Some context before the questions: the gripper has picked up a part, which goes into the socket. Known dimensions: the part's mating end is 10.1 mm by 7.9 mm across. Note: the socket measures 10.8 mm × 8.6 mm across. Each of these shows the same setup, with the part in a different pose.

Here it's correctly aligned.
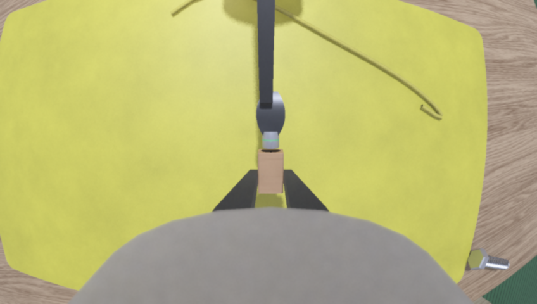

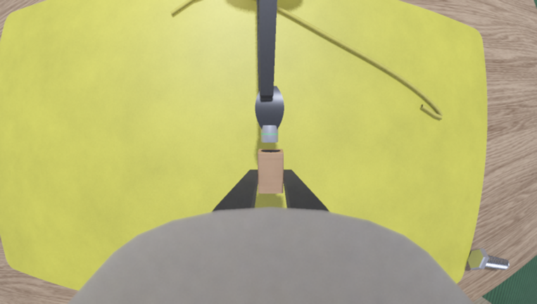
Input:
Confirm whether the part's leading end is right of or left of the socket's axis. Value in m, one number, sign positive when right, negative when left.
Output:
-0.0006
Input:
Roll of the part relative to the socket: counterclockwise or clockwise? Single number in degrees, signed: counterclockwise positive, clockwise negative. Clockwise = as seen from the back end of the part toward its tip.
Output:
-1
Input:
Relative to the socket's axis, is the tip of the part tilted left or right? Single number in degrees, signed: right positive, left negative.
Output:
0
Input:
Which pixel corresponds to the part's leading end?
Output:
(269, 142)
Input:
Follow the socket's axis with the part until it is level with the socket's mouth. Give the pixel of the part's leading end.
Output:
(269, 151)
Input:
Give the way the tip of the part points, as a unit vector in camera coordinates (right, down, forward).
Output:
[0.00, 0.99, 0.11]

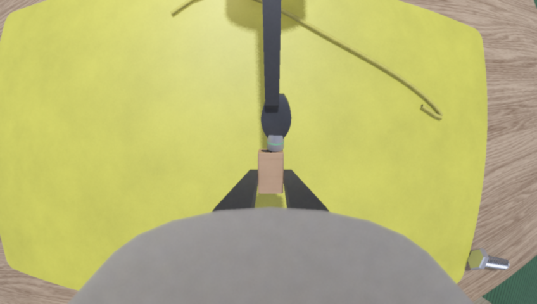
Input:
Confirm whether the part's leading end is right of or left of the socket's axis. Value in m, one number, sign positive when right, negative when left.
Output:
0.0027
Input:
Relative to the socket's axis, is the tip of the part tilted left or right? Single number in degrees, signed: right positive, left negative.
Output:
-1
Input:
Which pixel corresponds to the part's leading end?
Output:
(275, 148)
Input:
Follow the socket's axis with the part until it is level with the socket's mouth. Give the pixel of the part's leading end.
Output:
(275, 150)
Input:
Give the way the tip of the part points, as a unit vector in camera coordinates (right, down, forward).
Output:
[-0.02, 0.88, 0.47]

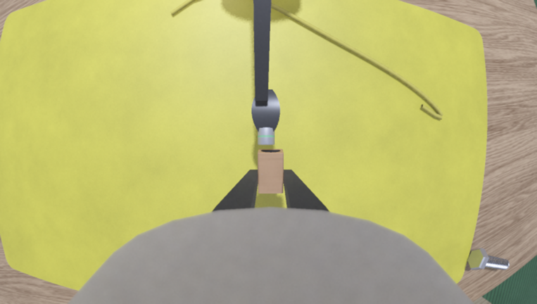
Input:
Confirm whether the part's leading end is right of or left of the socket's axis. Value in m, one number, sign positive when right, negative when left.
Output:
-0.0026
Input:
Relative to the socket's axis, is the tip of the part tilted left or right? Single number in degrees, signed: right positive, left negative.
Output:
0
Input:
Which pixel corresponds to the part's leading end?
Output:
(266, 144)
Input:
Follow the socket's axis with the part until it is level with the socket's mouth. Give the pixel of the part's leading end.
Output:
(266, 150)
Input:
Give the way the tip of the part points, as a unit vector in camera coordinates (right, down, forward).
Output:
[0.00, 1.00, 0.03]

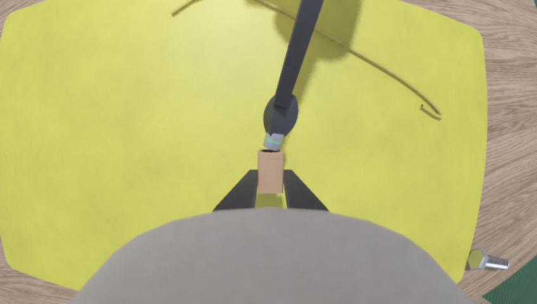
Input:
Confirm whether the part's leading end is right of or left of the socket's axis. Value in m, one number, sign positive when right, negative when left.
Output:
0.0002
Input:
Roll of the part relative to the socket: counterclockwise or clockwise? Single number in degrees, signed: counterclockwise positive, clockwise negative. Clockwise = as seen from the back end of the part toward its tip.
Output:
32
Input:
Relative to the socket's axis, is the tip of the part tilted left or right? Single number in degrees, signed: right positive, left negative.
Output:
-16
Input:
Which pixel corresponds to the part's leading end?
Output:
(271, 147)
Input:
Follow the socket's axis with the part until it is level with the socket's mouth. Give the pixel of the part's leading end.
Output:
(271, 151)
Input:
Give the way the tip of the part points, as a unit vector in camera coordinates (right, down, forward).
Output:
[-0.28, 0.91, 0.32]

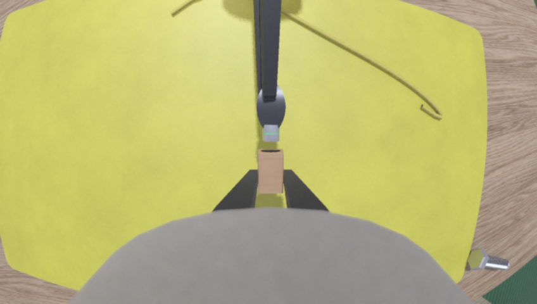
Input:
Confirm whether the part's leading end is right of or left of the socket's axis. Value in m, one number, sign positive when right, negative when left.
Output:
0.0001
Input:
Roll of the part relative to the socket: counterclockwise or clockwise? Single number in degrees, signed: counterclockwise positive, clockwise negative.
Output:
0
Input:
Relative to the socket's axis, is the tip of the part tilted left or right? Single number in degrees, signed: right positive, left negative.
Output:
0
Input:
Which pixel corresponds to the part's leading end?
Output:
(270, 140)
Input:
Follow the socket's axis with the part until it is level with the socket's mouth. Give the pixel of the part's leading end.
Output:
(270, 150)
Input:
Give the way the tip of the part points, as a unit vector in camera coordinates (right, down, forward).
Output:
[0.00, 0.98, 0.19]

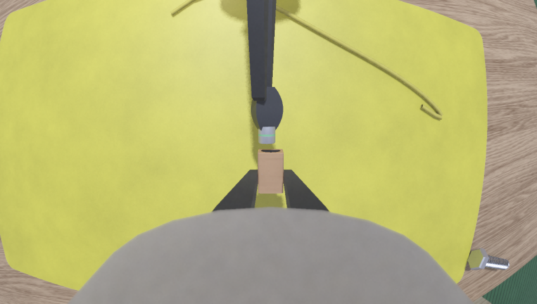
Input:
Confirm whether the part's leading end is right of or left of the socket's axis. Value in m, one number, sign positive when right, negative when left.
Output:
-0.0022
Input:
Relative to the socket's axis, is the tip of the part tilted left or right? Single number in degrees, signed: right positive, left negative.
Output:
0
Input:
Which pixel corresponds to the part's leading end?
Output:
(266, 142)
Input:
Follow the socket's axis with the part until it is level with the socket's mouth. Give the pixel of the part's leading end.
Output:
(266, 150)
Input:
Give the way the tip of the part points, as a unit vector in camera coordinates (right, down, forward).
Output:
[0.00, 0.98, 0.20]

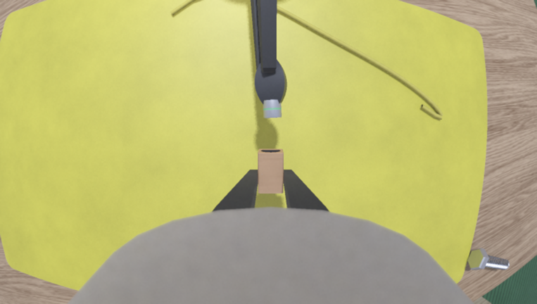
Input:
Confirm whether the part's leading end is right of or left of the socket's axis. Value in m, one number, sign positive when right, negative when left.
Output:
0.0011
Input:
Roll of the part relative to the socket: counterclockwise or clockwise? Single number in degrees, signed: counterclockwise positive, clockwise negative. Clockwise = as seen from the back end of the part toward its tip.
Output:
-11
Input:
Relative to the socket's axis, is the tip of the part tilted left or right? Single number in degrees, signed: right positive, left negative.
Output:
2
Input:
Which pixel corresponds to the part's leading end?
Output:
(272, 117)
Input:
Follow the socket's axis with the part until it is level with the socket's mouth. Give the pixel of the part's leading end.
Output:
(272, 152)
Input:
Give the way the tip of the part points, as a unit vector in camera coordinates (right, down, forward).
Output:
[0.04, 0.99, 0.14]
